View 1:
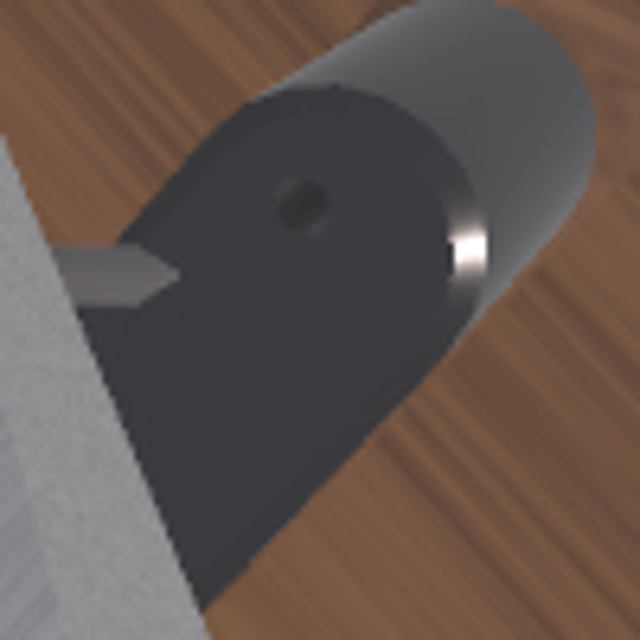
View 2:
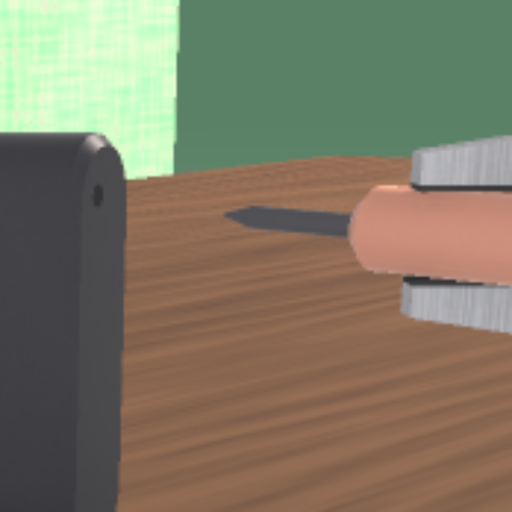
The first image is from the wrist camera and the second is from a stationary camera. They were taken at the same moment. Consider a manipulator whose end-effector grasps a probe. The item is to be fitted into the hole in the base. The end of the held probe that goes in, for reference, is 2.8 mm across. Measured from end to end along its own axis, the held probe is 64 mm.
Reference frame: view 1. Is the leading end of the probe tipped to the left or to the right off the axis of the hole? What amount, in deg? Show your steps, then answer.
Leading end at (174, 275)
10 mm back along its center line: (70, 275)
If it were straight, that would be at (115, 318)
The difference has a component of 48.6 px to the left
At about 19.99 px/mm, that's 48.6 / 19.99 = 2.4 mm
Its back end leans asin(2.4 / 10) = 14° that way, so its leading end points to the right
So: right, 14 deg
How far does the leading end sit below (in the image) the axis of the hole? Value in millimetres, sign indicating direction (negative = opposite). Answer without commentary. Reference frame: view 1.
0.3
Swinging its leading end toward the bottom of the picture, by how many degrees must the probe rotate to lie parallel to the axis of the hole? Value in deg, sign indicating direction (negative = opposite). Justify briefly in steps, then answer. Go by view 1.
Leading end at (174, 275)
10 mm back along its center line: (70, 275)
If it were straight, that would be at (115, 318)
The difference has a component of 37.7 px toward the top of the picture
At about 20.4 px/mm, that's 37.7 / 20.4 = 1.8 mm
Its back end leans asin(1.8 / 10) = 10° that way, so its leading end points toward the bottom of the picture
So: -10
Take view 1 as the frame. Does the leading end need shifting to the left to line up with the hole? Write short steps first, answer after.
Leading end at (174, 275), hole at (302, 206)
Gap along the axis ≈ 17.2 mm
Pushed straight in, it lands at (262, 209)
Its miss has a component of 40.2 px to the left
Scale that way ≈ 17.63 px/mm
Offset = 40.2 / 17.63 = 2.3 mm
So: no
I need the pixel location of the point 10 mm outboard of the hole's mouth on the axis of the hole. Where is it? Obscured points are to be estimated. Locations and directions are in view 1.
(255, 243)
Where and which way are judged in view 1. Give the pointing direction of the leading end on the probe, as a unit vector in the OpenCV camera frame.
[0.53, -0.05, 0.85]
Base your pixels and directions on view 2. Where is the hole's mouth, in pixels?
(98, 195)
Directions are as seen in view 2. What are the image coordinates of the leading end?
(224, 214)
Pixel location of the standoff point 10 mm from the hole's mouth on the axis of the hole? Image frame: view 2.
(173, 197)
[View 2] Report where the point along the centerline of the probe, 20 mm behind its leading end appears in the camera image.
(367, 227)
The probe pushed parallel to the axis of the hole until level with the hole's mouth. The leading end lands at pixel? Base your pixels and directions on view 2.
(93, 210)
